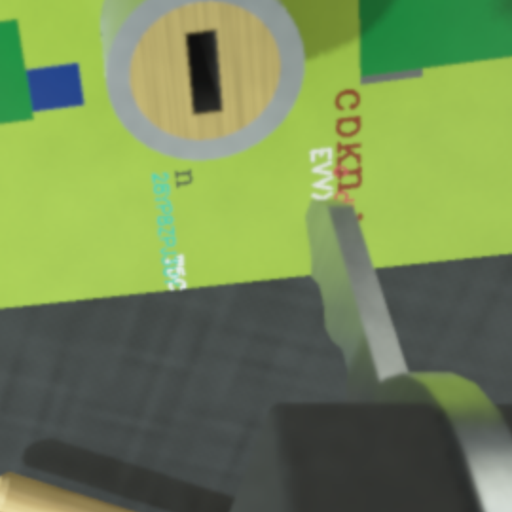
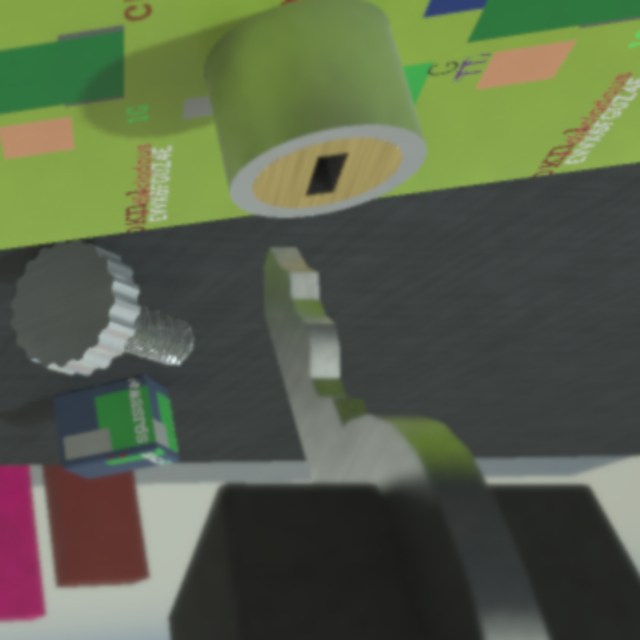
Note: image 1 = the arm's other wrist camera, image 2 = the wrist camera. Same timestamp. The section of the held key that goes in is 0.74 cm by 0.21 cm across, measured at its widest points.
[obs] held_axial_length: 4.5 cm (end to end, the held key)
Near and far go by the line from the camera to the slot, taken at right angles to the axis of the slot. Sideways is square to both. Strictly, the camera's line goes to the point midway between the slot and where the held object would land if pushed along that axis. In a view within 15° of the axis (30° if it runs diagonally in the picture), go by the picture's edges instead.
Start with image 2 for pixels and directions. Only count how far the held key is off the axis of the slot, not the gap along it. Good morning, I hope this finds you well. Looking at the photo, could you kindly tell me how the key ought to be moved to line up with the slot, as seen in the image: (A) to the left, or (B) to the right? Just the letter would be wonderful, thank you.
B
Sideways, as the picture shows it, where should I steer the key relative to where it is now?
Further right
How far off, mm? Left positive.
5.3 mm
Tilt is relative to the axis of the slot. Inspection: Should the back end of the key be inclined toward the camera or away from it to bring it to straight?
The back end should be inclined 19° away from the camera.
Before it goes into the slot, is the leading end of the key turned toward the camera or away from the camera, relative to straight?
away
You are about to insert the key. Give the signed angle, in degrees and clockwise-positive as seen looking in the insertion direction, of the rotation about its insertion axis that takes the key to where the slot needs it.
-11°
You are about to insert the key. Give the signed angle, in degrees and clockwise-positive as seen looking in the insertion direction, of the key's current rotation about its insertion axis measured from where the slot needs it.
+11°
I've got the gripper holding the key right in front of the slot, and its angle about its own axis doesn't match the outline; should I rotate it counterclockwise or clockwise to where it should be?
Rotate it 11° counterclockwise.
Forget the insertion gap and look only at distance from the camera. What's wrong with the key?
Too close to the camera.
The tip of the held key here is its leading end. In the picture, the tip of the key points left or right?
left
